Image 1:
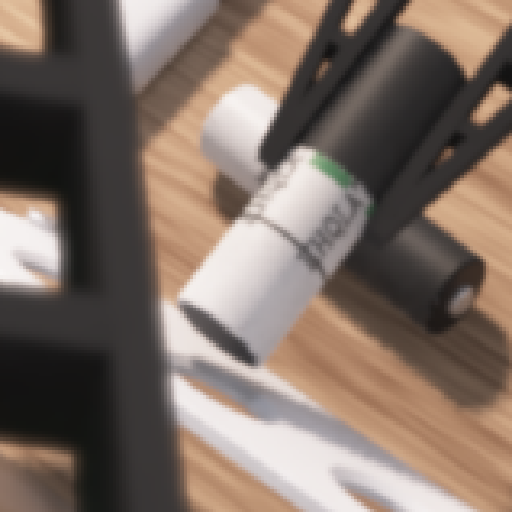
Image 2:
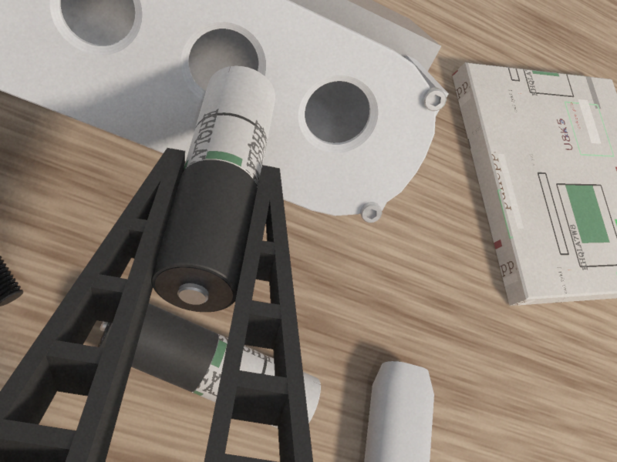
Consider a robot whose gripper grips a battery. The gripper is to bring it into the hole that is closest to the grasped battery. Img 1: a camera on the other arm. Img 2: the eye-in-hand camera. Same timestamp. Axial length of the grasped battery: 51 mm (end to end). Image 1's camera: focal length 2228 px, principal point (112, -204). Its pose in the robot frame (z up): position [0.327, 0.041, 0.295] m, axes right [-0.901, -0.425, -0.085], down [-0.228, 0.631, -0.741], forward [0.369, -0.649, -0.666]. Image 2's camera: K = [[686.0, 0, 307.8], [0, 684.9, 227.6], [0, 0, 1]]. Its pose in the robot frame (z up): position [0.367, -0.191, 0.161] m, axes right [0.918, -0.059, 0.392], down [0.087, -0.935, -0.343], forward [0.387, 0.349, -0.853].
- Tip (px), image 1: (217, 335)
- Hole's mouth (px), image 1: (222, 387)
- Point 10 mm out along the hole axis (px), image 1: (257, 319)
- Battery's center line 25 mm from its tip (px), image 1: (325, 191)
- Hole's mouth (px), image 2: (223, 65)
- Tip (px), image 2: (241, 92)
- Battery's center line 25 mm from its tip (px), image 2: (220, 179)
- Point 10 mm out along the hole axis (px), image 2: (223, 78)
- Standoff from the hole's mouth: 4.7 mm
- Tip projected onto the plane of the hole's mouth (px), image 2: (241, 86)
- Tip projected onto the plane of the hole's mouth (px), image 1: (200, 367)
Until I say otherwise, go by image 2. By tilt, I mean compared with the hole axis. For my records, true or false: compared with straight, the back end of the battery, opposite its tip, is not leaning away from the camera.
False
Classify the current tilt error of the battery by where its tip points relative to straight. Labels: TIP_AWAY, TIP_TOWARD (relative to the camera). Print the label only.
TIP_TOWARD
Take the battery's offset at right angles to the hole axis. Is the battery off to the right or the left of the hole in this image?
The right
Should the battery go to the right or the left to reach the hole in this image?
The left
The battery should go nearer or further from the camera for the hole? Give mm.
Nearer, 4.3 mm.
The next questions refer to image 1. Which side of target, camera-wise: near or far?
Far.
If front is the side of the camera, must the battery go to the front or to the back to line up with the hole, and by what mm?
To the front, 4.4 mm.
